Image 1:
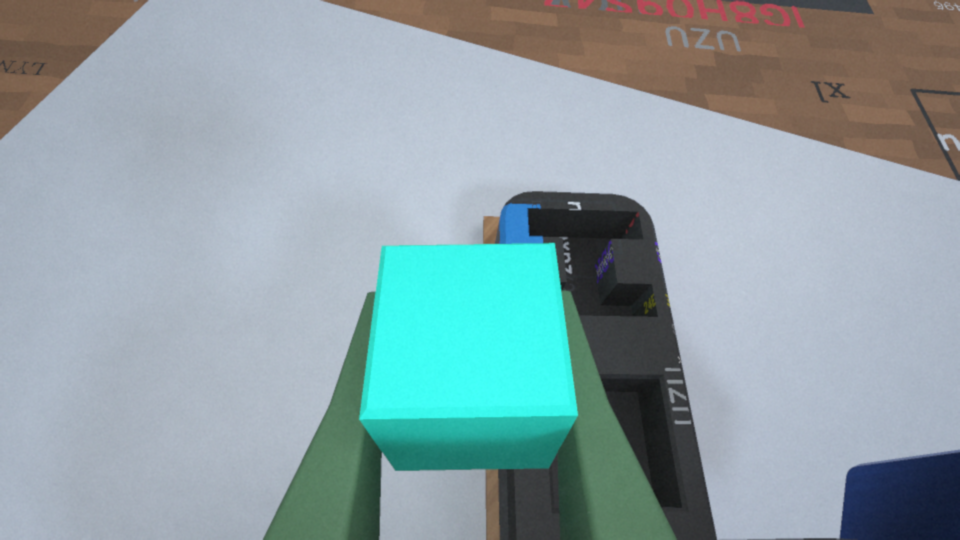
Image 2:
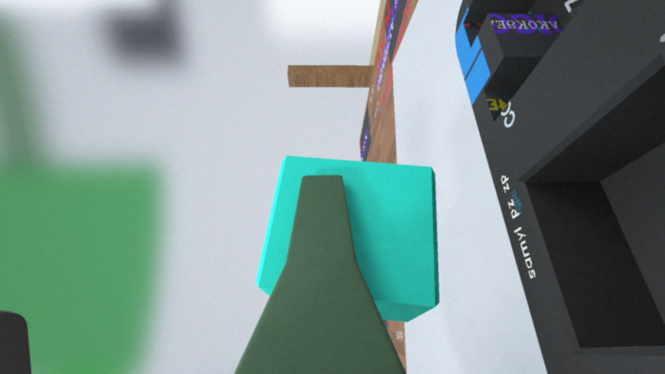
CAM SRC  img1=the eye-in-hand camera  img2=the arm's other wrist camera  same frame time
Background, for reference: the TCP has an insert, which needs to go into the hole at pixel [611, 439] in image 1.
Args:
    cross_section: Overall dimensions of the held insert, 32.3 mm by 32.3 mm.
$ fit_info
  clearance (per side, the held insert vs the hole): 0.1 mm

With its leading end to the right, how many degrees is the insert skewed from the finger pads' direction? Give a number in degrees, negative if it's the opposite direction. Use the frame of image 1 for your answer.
1
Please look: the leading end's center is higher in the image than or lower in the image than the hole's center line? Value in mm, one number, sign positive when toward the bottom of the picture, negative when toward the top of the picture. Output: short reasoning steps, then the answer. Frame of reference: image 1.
Leading end at (471, 396), hole at (611, 439)
Gap along the axis ≈ 16.9 mm
Pushed straight in, it lands at (468, 409)
Its miss has a component of 27.7 px toward the top of the picture
Scale that way ≈ 3.95 px/mm
Offset = 27.7 / 3.95 = 7.0 mm
So: -7.0
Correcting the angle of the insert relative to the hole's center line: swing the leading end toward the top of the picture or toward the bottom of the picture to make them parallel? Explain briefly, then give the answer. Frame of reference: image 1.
Leading end at (471, 396)
30 mm back along its center line: (469, 339)
If it were straight, that would be at (480, 361)
The difference has a component of 23.0 px toward the top of the picture
At about 5.47 px/mm, that's 23.0 / 5.47 = 4.2 mm
Its tail end leans asin(4.2 / 30) = 8° that way, so its leading end points toward the bottom of the picture
So: Up
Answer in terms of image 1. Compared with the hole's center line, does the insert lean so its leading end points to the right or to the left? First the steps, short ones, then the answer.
Leading end at (471, 396)
30 mm back along its center line: (469, 339)
If it were straight, that would be at (480, 361)
The difference has a component of 11.2 px to the left
At about 5.63 px/mm, that's 11.2 / 5.63 = 2.0 mm
Its tail end leans asin(2.0 / 30) = 4° that way, so its leading end points to the right
So: Right
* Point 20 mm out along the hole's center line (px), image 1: (640, 428)
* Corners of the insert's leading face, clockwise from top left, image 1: (411, 339), (531, 337), (541, 463), (402, 466)
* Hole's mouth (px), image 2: (610, 227)
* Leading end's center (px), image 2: (423, 251)
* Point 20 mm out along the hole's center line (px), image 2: (480, 229)
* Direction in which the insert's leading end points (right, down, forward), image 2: [0.99, 0.09, -0.08]
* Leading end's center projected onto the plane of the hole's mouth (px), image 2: (486, 250)
